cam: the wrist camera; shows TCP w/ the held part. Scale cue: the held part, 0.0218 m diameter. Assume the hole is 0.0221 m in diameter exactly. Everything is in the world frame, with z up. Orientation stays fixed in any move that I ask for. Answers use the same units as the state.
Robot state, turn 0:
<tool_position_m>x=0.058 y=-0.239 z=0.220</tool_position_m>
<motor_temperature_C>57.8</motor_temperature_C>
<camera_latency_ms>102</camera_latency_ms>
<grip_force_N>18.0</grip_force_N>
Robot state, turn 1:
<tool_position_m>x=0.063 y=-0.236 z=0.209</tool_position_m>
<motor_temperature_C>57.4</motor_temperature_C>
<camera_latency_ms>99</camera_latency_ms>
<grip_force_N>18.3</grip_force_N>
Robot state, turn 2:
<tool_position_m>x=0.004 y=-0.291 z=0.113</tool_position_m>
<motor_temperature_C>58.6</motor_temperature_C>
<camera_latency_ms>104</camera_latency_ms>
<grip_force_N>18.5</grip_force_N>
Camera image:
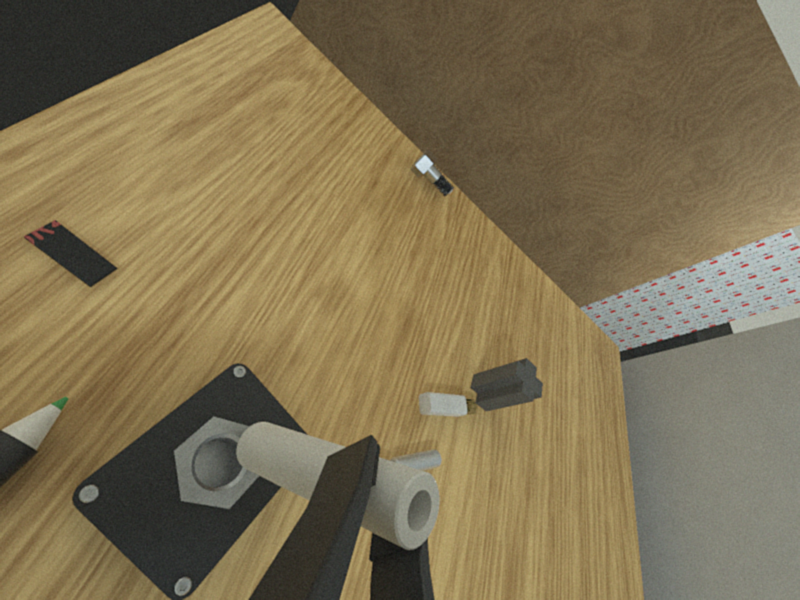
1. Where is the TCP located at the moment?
x=0.004 y=-0.291 z=0.113

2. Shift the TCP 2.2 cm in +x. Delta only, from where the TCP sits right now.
x=0.022 y=0.000 z=0.000

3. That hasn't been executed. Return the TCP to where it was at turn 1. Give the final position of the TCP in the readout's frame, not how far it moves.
x=0.063 y=-0.236 z=0.209
